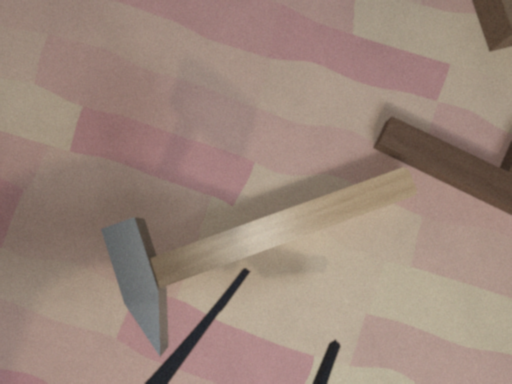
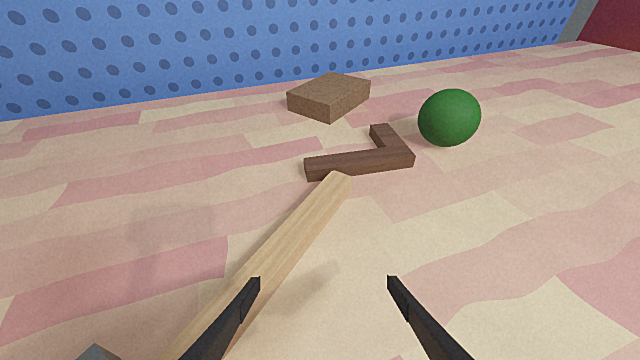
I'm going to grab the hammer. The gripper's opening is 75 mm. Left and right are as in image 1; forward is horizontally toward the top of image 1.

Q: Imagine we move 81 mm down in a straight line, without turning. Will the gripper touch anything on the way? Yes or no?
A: Yes
